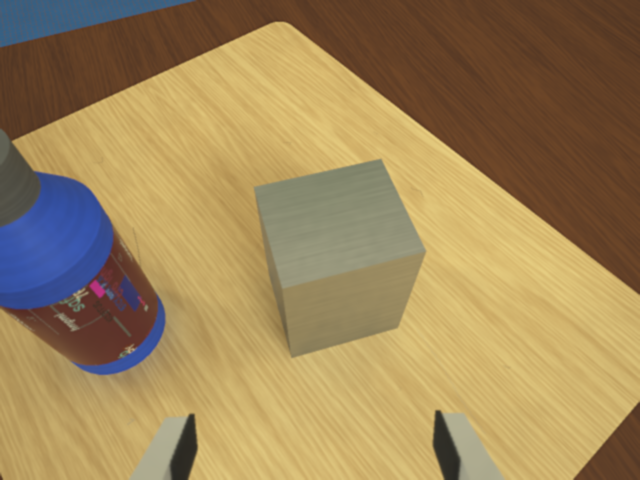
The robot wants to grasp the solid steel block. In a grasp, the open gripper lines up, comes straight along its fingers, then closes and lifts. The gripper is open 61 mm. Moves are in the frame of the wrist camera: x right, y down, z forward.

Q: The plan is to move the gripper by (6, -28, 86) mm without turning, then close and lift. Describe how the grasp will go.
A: A finger hits the solid steel block on the way in.

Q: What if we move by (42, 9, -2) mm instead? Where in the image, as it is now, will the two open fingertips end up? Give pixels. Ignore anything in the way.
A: (359, 469) and (598, 465)
